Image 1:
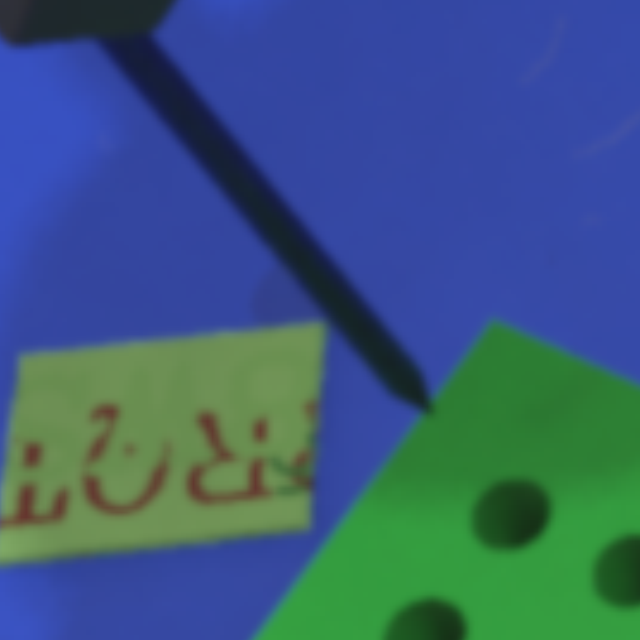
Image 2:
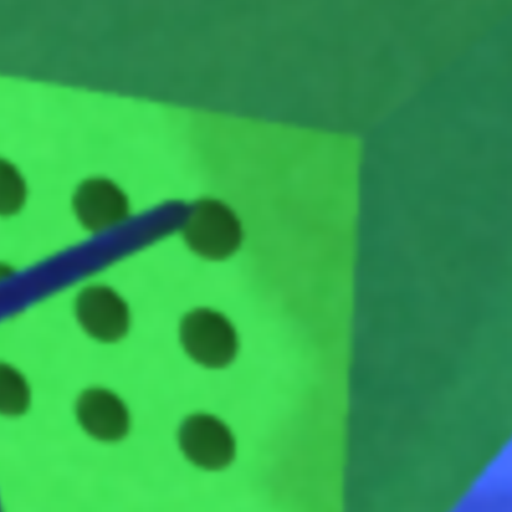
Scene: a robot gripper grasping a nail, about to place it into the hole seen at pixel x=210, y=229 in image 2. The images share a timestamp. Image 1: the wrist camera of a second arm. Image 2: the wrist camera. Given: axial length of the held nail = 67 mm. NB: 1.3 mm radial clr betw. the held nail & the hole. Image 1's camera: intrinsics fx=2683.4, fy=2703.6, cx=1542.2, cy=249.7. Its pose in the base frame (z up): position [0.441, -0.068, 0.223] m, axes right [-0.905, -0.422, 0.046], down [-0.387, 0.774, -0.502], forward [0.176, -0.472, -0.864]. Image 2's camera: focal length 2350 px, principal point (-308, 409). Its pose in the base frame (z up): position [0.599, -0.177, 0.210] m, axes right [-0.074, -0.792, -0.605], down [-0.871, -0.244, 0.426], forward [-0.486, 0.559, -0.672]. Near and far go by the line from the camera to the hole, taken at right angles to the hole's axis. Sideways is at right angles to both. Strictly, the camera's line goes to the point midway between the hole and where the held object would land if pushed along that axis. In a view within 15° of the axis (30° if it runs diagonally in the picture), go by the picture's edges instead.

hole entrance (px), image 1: (511, 514)
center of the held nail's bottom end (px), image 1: (431, 413)
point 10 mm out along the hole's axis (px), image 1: (463, 444)
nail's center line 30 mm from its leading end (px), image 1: (185, 113)
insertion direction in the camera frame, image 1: [-0.05, 0.50, 0.86]
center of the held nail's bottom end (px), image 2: (194, 204)
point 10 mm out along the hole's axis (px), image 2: (145, 282)
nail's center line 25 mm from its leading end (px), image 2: (20, 291)
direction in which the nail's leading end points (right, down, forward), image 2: [0.59, -0.28, 0.75]
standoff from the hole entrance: 6.5 mm
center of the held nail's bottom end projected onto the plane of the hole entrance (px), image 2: (235, 171)
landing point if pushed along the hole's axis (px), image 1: (462, 459)

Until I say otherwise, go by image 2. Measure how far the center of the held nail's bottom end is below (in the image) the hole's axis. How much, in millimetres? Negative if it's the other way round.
-2.1

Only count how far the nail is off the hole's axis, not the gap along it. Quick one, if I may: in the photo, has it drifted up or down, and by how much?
Up, 2.1 mm

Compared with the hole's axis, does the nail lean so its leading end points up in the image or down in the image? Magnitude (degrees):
down, 6 degrees

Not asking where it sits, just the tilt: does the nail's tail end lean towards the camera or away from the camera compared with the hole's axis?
towards

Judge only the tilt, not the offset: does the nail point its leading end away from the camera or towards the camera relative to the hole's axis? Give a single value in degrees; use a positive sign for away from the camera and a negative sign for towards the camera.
8

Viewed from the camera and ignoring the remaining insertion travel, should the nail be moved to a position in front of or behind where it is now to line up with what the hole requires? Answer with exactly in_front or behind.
behind
